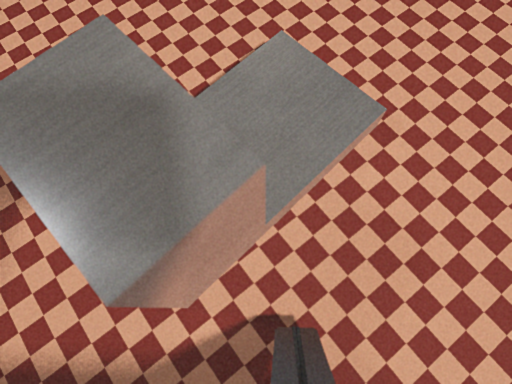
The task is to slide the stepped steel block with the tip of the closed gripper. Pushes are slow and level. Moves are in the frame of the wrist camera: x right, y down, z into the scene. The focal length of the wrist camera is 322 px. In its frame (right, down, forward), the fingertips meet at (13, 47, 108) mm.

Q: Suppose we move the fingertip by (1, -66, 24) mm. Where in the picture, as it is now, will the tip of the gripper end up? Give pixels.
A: (291, 144)

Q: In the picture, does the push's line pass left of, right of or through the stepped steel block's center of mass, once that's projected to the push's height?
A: Right of it

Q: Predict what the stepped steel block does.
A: It slides, and turns counterclockwise by about 25° (seen from above).

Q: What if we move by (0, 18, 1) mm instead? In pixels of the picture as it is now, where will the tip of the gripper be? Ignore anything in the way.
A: (294, 383)
